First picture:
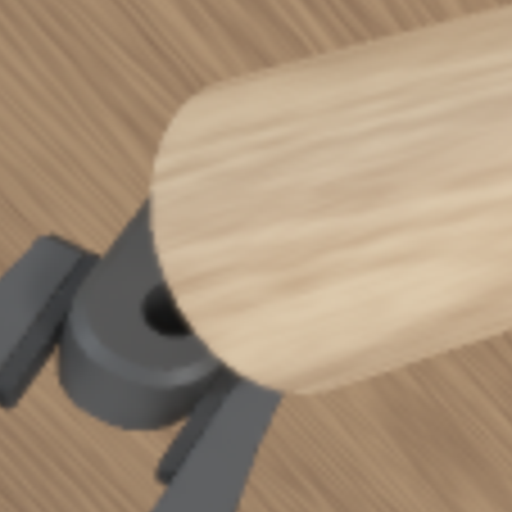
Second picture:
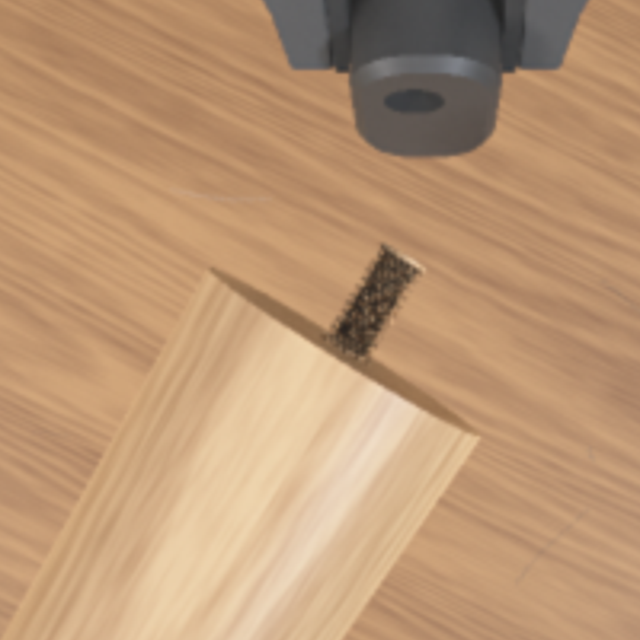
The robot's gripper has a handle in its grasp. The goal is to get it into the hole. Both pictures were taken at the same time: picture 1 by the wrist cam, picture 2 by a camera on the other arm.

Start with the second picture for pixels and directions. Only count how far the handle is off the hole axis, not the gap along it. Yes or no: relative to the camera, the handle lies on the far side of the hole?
No
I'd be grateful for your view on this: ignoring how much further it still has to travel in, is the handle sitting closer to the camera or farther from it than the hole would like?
closer
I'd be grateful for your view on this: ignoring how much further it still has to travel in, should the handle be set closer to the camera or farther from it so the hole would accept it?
farther
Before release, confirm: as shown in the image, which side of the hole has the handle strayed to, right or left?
Left
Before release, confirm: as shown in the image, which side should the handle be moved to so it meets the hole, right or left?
Right
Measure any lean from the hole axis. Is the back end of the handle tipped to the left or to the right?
left
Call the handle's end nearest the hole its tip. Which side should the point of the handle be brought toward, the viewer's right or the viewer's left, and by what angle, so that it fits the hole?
The viewer's left, 31.4°
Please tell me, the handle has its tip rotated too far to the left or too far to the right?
Too far to the right.
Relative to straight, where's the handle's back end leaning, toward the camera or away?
It's leaning away from the camera.
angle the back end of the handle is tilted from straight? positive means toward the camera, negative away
-13.0°
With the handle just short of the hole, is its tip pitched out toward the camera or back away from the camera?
Out toward the camera
